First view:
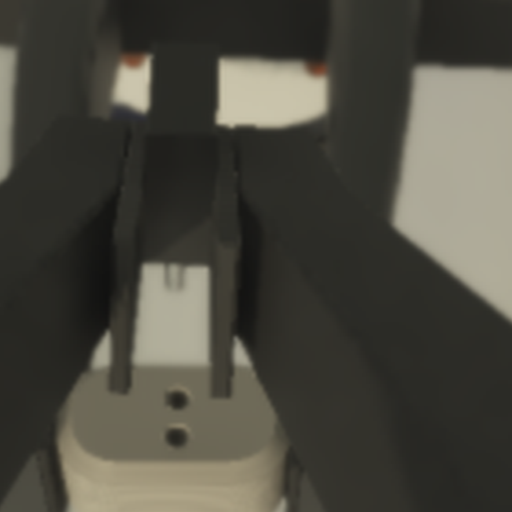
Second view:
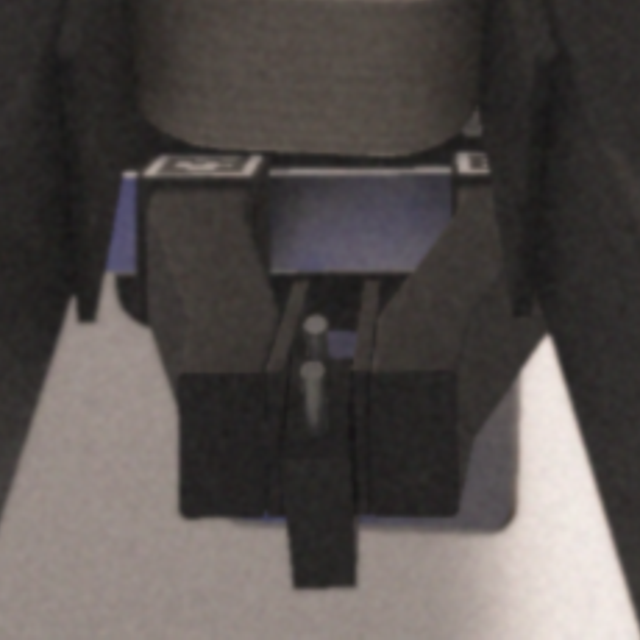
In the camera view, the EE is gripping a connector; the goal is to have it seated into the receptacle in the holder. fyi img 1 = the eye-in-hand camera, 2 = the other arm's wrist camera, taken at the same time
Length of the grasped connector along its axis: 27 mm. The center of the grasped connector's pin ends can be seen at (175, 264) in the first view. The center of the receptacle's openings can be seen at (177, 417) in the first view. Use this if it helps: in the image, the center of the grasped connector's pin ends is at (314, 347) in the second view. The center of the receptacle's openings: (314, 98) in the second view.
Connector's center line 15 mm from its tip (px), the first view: (179, 172)
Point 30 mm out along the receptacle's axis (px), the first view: (170, 264)
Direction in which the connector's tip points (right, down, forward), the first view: [-0.05, 0.76, 0.65]
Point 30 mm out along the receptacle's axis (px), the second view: (314, 356)
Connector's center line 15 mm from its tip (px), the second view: (322, 458)
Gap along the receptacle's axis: 23.9 mm
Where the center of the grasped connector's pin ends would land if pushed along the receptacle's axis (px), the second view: (314, 134)
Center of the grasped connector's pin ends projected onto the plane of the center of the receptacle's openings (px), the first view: (180, 384)
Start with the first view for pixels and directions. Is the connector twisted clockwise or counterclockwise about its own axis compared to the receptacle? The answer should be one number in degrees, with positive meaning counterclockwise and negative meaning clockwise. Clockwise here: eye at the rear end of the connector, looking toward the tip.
-1.7
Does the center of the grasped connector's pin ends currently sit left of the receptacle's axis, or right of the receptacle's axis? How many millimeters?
Right, 0.6 mm
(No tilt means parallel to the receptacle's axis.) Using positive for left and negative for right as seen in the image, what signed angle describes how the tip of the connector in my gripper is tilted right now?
2.7°
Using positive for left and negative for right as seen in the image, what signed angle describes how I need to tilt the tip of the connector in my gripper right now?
-2.7°
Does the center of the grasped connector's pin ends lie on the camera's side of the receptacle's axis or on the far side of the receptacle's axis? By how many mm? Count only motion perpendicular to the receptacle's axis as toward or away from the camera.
Far side, 4.4 mm
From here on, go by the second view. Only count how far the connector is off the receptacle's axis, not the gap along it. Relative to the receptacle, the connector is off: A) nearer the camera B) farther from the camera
A
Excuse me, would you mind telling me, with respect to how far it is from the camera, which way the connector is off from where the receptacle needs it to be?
Too near the camera
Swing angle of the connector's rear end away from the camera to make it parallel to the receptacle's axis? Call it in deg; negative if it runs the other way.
-1.1
